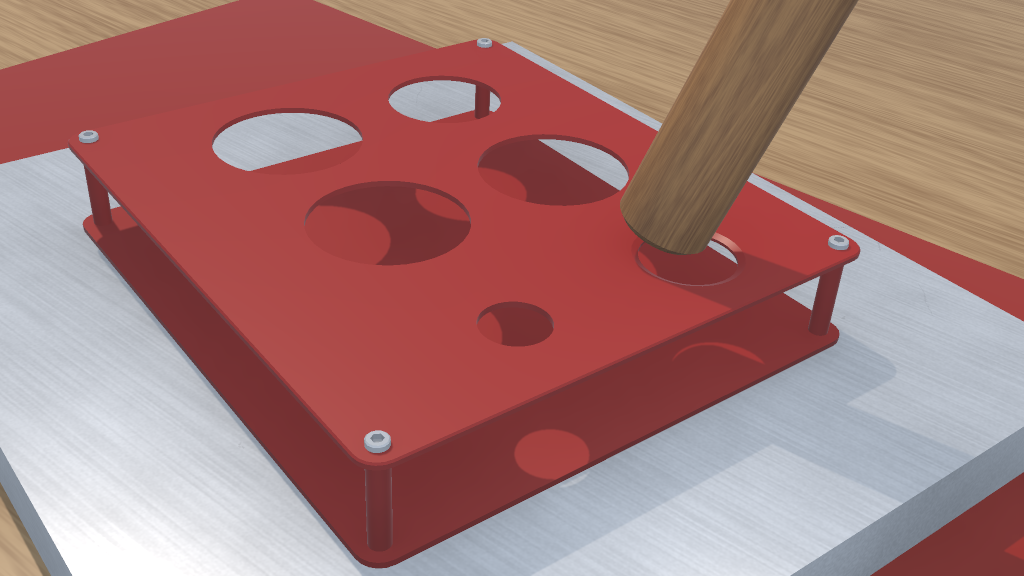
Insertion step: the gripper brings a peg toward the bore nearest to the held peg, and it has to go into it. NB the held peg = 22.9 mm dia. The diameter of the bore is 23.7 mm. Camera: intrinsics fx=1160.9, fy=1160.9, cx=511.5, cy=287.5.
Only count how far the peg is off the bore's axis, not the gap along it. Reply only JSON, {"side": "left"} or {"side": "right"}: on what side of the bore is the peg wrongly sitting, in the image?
{"side": "left"}

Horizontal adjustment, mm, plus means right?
7.4 mm

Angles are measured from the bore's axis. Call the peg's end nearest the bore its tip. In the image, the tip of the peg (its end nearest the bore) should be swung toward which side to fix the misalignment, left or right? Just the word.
right

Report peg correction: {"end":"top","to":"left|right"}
{"end":"top","to":"left"}

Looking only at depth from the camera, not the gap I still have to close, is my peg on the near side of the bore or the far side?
It's on the far side.

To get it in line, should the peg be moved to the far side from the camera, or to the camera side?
To the camera side, 1.7 mm.
